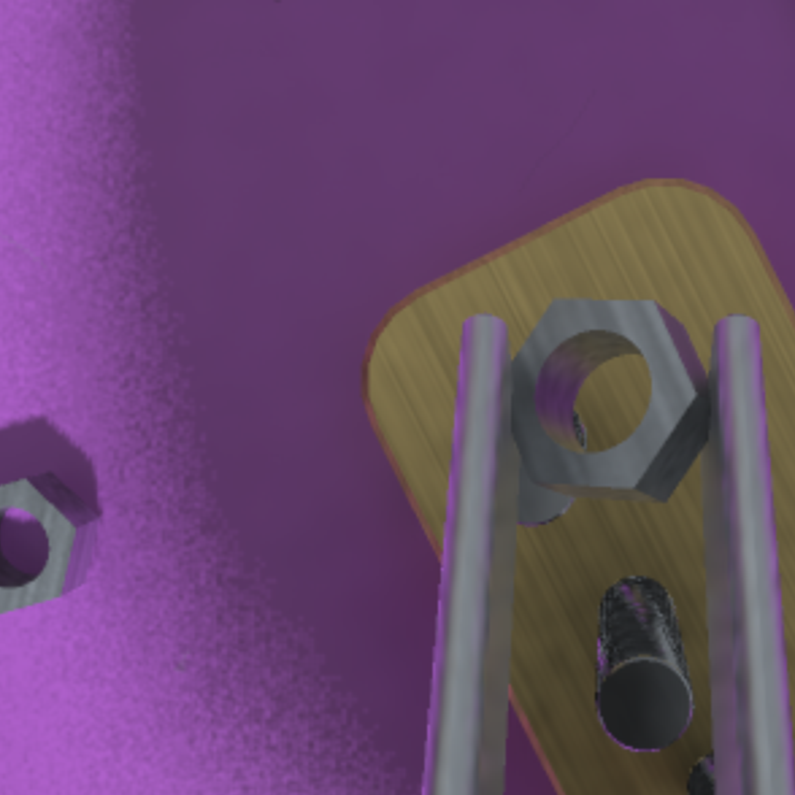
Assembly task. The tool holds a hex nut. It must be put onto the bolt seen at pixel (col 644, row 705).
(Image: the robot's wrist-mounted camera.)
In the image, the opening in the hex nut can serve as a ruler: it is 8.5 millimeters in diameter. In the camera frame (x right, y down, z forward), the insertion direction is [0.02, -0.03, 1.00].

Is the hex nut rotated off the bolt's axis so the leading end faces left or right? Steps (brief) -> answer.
Leading end at (627, 411)
10 mm back along its center line: (573, 380)
If it were straight, that would be at (629, 424)
The difference has a component of 56.2 px left
At about 15.46 px/mm, that's 56.2 / 15.46 = 3.6 mm
Its tail end leans asin(3.6 / 10) = 21° that way, so its leading end points right
Final answer: right

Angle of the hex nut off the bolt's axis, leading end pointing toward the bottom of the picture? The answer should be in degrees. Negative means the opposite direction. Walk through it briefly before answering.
Leading end at (627, 411)
10 mm back along its center line: (573, 380)
If it were straight, that would be at (629, 424)
The difference has a component of 43.0 px toward the top of the picture
At about 15.43 px/mm, that's 43.0 / 15.43 = 2.8 mm
Its tail end leans asin(2.8 / 10) = 16° that way, so its leading end points toward the bottom of the picture
Final answer: 16

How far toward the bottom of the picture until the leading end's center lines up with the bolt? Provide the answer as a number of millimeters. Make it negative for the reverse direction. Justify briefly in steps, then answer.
Leading end at (627, 411), bolt at (644, 705)
Gap along the axis ≈ 9.6 mm
Pushed straight on, it lands at (626, 401)
Its miss has a component of 303.4 px toward the top of the picture
Scale that way ≈ 12.54 px/mm
Offset = 303.4 / 12.54 = 24.2 mm
Final answer: 24.2

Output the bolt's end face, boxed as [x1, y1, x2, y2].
[596, 657, 692, 752]

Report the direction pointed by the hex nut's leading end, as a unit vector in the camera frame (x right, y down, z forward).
[0.38, 0.25, 0.89]

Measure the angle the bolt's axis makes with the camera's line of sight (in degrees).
17 degrees

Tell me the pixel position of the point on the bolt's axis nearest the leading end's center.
(648, 745)
